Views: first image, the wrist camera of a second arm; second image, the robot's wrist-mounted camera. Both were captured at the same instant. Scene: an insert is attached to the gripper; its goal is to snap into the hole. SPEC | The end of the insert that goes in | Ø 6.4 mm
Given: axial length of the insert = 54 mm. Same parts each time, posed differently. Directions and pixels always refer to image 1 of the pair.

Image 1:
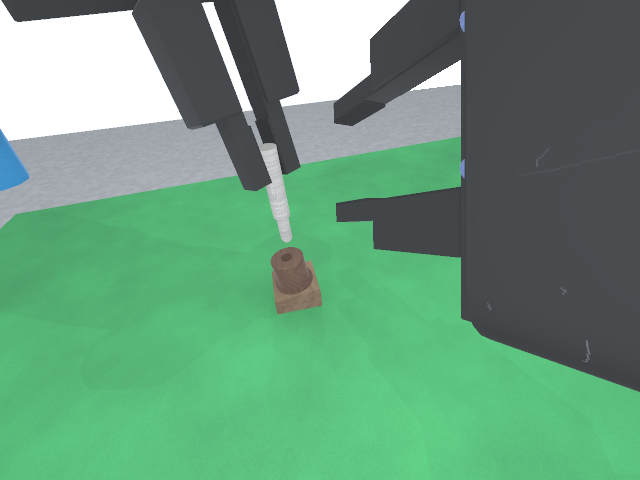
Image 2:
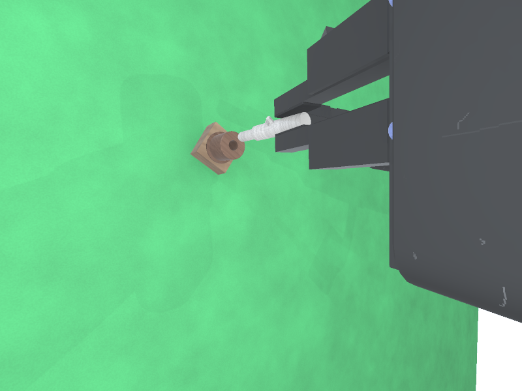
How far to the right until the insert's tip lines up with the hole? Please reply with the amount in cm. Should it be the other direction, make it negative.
-0.4
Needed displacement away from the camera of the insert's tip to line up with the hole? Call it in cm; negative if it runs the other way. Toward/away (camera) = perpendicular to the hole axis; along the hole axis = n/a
-0.2
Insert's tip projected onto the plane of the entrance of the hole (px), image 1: [291, 253]

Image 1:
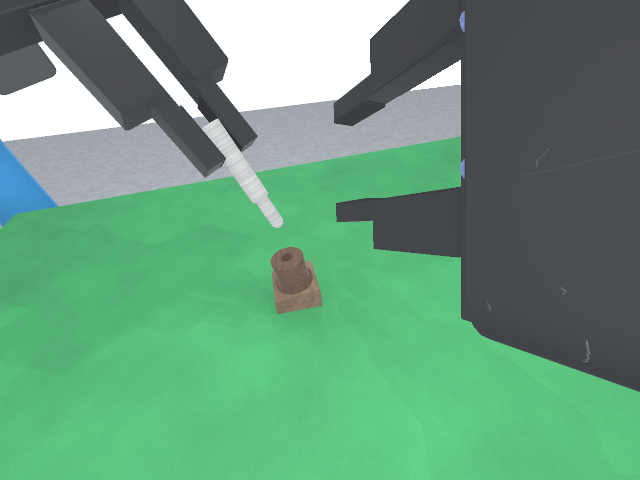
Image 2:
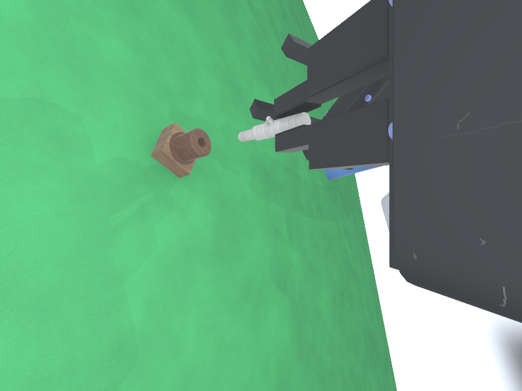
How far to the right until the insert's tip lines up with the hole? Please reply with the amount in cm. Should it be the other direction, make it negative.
-0.2
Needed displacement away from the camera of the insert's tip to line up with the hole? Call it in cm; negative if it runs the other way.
0.8
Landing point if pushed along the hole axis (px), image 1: [292, 264]

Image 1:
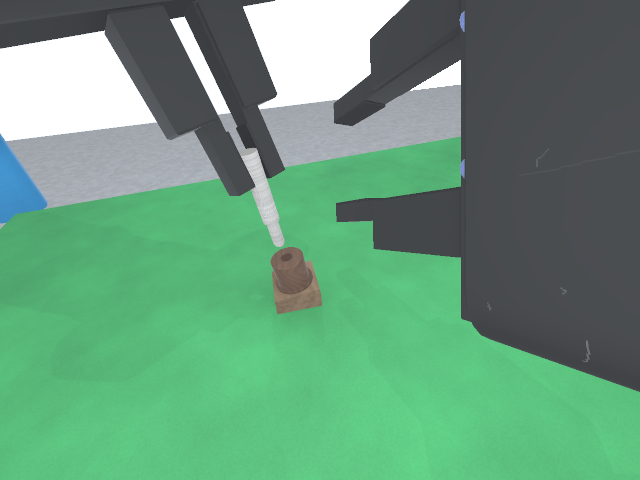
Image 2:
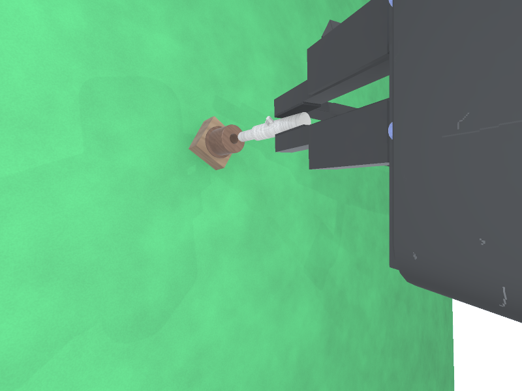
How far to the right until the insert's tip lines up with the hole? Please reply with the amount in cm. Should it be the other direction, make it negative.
0.1
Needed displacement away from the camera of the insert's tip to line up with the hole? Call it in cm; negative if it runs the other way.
-0.1
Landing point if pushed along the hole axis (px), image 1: [284, 257]

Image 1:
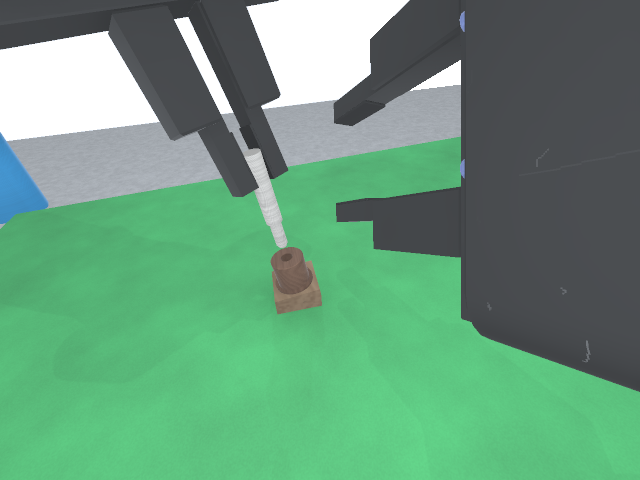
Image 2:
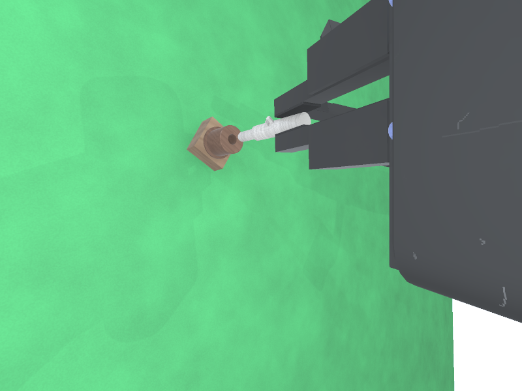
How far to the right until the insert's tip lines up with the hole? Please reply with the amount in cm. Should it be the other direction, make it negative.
0.0
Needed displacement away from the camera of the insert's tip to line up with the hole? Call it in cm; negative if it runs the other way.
0.0
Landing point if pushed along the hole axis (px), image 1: [286, 257]
